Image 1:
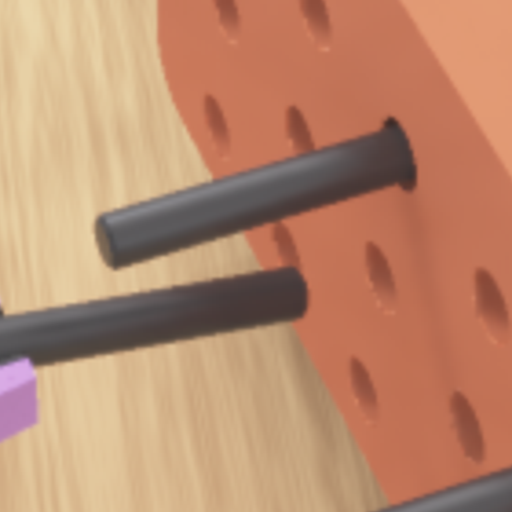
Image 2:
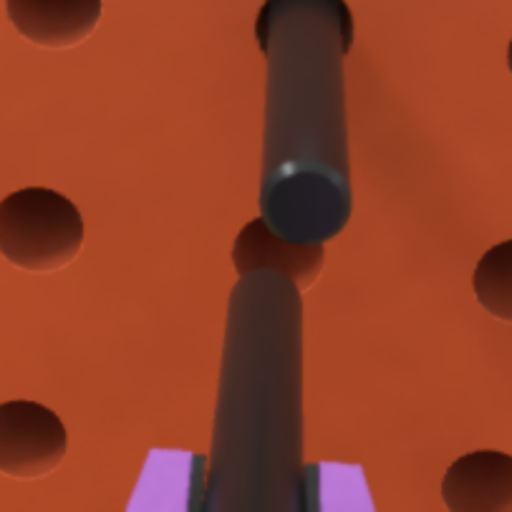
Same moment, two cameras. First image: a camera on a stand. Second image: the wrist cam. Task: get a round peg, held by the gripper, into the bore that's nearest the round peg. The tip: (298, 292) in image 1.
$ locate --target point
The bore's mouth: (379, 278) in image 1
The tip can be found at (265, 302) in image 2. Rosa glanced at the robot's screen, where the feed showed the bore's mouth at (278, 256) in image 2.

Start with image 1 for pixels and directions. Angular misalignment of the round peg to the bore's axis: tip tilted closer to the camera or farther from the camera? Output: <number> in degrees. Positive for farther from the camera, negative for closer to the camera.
8.1
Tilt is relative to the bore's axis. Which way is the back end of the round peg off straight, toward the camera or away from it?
Toward the camera, by 8.1°.
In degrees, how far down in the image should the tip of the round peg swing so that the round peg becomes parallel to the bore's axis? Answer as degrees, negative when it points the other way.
-6.5
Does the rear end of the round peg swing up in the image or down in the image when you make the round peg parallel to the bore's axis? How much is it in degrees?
6.5° down
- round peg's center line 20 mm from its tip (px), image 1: (133, 321)
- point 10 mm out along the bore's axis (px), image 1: (297, 303)
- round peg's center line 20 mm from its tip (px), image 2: (260, 396)
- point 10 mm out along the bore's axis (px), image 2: (276, 313)
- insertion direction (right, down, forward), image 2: [0.04, -0.28, 0.96]
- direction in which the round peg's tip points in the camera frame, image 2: [0.04, -0.10, 0.99]
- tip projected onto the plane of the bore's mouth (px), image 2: (267, 248)
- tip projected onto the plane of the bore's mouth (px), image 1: (376, 267)
